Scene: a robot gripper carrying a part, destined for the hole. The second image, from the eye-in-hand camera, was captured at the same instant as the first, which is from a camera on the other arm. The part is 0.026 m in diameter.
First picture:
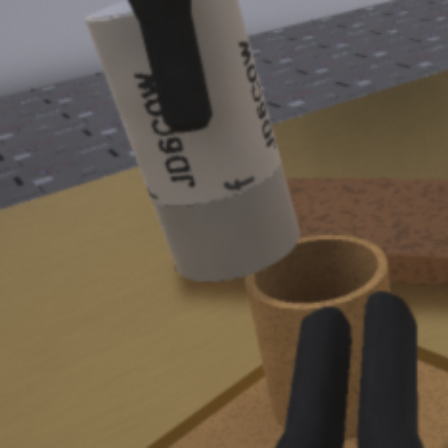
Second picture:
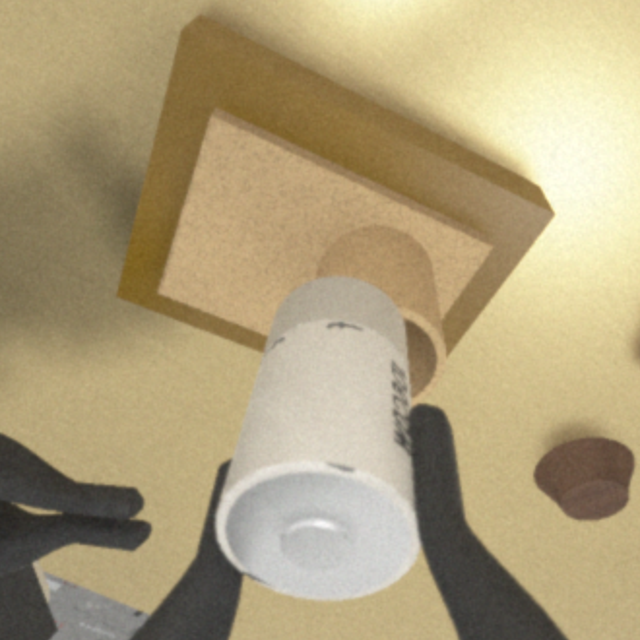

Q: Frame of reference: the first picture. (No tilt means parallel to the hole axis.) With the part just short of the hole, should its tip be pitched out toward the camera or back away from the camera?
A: Back away from the camera
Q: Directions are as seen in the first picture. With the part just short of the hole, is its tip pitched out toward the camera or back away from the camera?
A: Out toward the camera
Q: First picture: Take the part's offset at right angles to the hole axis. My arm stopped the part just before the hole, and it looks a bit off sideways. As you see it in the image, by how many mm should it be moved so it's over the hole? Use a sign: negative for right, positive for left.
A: -15.2 mm
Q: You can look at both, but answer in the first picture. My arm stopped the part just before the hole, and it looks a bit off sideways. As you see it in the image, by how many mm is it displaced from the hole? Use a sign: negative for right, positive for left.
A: +15.2 mm
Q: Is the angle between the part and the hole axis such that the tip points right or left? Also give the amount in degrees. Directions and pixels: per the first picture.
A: right, 5.1°
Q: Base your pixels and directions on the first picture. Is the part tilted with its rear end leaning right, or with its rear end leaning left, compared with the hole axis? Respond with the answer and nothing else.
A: left
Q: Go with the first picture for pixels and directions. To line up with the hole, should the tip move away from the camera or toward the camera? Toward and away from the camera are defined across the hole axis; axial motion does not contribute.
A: away
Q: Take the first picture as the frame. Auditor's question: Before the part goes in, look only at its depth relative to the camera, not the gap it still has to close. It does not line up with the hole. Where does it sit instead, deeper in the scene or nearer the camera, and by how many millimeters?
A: Nearer the camera, 1.3 mm
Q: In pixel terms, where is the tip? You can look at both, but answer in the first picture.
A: [238, 249]
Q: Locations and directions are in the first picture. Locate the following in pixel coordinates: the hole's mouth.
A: [316, 268]
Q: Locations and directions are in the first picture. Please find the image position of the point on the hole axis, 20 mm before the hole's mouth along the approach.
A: [303, 183]
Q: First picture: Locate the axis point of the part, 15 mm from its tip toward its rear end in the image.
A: [217, 182]
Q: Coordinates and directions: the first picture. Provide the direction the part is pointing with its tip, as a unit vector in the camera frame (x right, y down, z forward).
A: [0.21, 0.86, 0.46]
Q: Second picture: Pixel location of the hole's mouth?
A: [375, 363]
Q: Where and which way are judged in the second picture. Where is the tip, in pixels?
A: [338, 337]
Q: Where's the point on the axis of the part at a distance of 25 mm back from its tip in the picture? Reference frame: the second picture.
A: [329, 417]
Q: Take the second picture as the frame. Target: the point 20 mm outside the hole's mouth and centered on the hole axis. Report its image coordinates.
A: [375, 427]
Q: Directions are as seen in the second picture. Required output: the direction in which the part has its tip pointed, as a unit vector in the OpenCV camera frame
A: [0.08, -0.59, 0.81]
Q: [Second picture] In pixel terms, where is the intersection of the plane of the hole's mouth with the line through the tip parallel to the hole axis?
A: [339, 312]
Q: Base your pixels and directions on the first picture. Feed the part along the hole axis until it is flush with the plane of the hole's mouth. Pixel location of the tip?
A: [246, 284]
